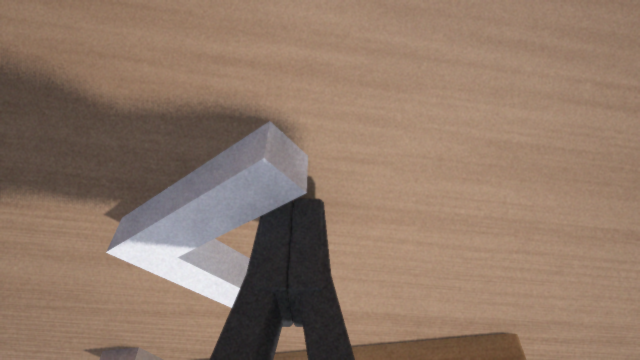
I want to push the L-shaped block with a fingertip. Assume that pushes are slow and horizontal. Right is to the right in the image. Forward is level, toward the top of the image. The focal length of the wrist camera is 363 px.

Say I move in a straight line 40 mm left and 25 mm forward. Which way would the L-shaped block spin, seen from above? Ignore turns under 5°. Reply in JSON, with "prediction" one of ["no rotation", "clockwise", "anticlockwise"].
{"prediction": "anticlockwise"}

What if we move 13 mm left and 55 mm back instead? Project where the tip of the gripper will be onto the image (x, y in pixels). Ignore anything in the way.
(272, 294)

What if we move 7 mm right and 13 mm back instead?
(317, 243)
